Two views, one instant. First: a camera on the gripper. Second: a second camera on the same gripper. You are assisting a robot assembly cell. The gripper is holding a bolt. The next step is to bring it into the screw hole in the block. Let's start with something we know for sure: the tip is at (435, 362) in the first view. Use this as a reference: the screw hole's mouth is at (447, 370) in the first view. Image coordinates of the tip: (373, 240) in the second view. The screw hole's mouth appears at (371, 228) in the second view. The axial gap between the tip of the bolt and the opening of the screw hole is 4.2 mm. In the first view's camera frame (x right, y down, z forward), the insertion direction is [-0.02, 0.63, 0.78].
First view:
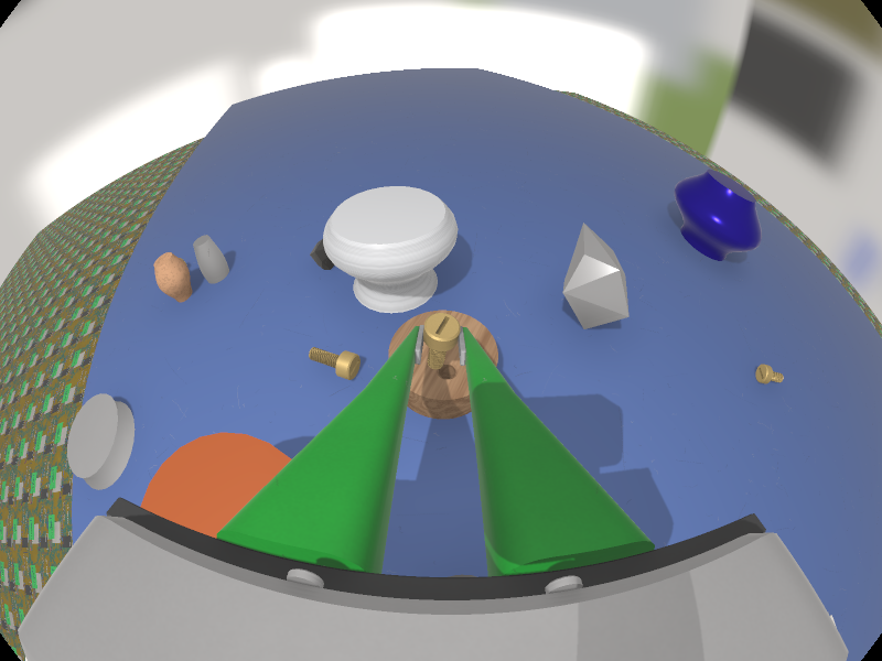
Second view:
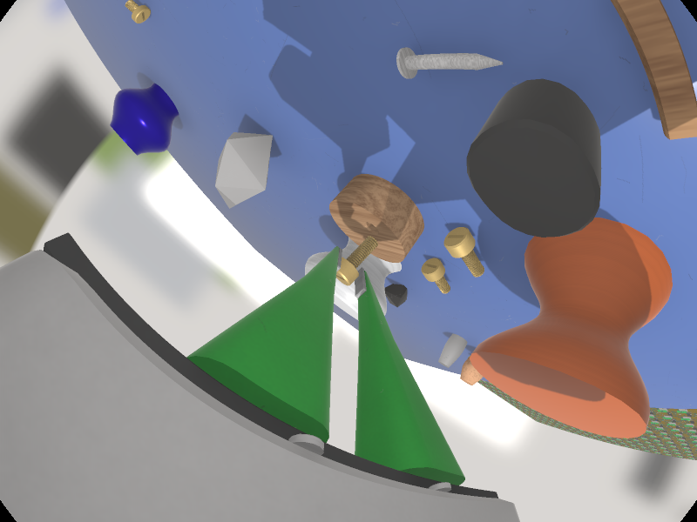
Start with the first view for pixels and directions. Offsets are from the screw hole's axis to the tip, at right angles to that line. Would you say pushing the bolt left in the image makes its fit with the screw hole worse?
Yes

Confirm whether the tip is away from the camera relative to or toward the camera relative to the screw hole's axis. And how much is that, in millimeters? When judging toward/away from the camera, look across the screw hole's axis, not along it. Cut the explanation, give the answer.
1 mm away

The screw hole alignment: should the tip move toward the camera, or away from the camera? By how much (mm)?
1 mm toward

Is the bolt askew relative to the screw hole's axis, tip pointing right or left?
Left

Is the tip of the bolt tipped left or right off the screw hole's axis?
Left
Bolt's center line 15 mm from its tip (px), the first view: (438, 345)
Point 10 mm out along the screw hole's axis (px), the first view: (447, 359)
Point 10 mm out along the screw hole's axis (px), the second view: (360, 241)
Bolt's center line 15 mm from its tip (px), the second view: (355, 258)
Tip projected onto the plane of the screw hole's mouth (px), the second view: (377, 235)
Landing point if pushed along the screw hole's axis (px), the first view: (435, 367)
